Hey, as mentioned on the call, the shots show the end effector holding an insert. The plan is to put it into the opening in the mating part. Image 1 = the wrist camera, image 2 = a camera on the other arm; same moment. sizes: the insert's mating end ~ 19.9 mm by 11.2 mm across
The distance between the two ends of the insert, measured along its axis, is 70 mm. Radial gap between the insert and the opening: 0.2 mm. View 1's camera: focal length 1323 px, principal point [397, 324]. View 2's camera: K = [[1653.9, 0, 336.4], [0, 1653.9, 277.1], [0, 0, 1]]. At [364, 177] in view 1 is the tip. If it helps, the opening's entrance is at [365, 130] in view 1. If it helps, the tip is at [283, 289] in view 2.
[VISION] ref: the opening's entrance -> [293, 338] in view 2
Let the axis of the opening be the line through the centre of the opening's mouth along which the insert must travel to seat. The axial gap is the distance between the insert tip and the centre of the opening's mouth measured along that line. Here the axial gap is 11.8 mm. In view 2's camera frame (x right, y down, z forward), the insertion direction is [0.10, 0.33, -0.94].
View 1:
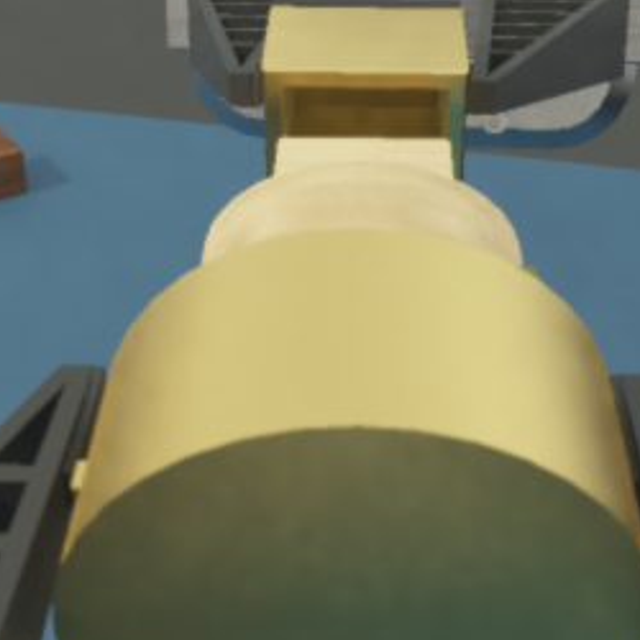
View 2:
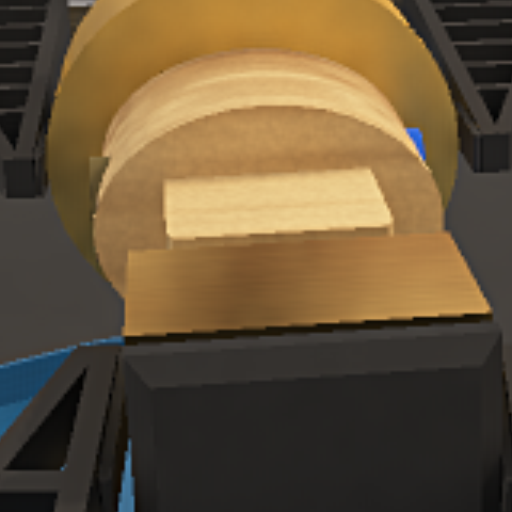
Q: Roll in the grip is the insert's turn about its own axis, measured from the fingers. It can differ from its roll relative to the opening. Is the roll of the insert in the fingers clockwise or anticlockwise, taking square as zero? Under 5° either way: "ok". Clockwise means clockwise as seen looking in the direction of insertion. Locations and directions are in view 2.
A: ok
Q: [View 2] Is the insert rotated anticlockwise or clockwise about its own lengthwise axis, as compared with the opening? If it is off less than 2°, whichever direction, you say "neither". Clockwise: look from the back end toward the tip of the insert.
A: neither
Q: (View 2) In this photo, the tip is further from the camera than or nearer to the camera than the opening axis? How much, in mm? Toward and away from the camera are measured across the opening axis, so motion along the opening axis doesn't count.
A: 0 mm
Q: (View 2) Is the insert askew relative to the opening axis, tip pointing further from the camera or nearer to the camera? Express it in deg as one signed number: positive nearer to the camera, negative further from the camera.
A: 0.0
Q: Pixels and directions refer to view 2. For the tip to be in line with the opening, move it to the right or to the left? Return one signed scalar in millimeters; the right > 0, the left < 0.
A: 0
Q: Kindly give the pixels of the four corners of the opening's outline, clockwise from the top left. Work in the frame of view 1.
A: [283, 87], [447, 90], [443, 171], [286, 169]
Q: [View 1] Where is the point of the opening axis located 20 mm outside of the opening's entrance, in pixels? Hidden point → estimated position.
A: [363, 213]
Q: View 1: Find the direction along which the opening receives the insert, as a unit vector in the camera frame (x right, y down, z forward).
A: [-0.01, -0.60, 0.80]
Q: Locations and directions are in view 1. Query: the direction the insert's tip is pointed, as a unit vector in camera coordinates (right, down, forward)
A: [-0.01, -0.60, 0.80]
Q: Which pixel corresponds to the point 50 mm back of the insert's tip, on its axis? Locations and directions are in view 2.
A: [252, 144]
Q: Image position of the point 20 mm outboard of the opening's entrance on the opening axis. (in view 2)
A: [276, 259]
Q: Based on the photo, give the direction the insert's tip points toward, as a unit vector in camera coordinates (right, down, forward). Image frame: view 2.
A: [0.10, 0.33, -0.94]
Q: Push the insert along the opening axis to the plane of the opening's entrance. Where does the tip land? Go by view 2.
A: [293, 338]
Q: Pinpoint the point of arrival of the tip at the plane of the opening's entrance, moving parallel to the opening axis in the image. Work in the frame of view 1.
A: [364, 130]
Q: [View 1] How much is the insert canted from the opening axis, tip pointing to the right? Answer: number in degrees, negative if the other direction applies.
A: 0.0
